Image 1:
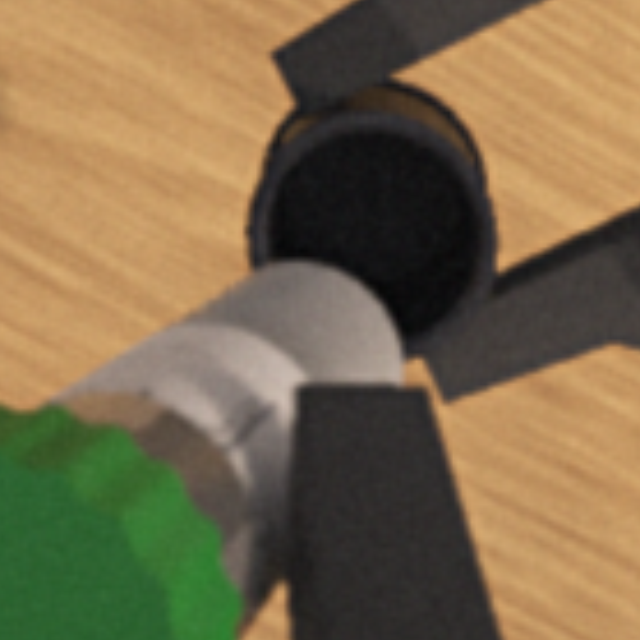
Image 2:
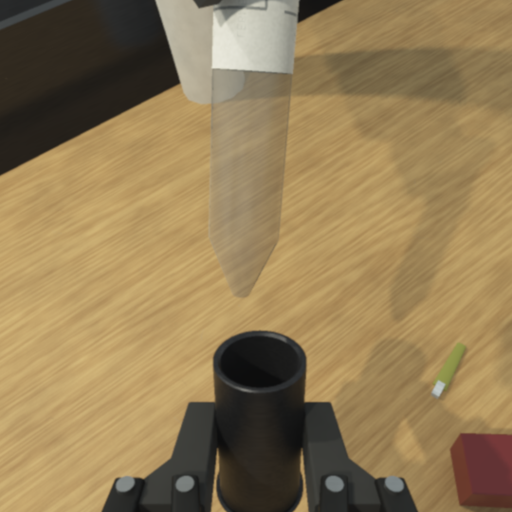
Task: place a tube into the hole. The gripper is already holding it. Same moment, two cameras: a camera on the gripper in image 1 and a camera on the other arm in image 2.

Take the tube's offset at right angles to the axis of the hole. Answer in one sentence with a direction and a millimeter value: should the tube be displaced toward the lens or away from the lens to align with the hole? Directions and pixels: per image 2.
It should be displaced 8 mm toward the lens.

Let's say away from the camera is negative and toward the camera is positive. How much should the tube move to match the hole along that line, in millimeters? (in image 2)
+8 mm

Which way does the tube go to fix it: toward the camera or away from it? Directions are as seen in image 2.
Toward the camera, 8 mm.

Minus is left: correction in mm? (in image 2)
5 mm

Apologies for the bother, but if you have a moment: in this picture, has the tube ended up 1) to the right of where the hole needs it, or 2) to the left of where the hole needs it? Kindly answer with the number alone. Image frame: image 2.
2

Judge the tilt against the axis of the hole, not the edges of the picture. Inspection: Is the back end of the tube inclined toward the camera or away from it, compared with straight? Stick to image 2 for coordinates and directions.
The back end is inclined 6° away from the camera.

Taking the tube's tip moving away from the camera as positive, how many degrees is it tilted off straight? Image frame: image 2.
-6°

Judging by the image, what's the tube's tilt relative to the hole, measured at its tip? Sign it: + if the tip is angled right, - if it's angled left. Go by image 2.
-4°

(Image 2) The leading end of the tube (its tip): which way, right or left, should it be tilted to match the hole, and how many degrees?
Right, 4°

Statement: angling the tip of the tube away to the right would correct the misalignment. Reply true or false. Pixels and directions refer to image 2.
true
